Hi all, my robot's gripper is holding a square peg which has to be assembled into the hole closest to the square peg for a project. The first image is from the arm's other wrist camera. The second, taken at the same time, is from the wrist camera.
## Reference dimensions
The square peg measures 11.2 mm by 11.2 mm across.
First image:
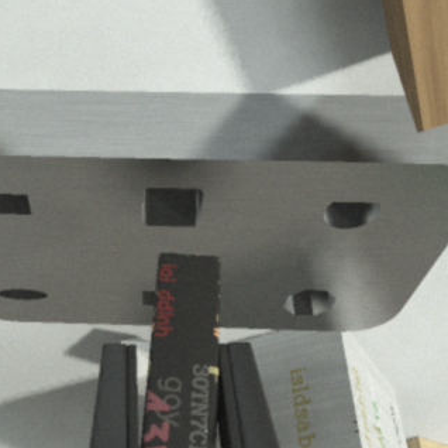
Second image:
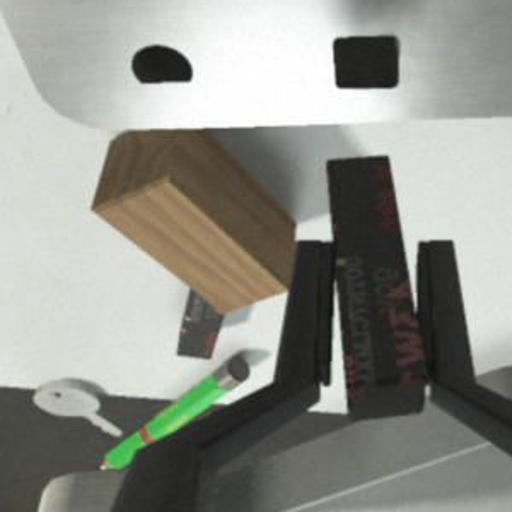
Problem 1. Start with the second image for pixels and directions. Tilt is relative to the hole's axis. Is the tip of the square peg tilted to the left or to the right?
The tip is tilted to the left.

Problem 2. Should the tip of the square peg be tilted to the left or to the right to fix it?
The tip should be tilted to the right.

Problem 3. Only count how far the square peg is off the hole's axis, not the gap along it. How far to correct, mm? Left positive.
-2.5 mm

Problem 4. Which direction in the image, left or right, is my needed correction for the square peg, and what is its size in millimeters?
Right, 2.5 mm

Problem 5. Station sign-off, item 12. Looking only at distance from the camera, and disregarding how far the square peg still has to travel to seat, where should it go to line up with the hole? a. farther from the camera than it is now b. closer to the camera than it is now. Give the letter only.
b
